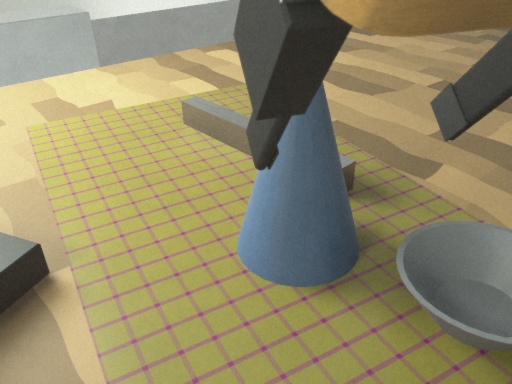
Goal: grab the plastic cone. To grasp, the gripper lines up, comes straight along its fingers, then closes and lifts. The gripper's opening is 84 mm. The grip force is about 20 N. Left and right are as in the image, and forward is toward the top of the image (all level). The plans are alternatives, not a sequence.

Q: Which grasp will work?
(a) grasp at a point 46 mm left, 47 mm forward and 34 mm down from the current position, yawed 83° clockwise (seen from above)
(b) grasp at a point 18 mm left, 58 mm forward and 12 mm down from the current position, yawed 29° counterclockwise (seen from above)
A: (b)
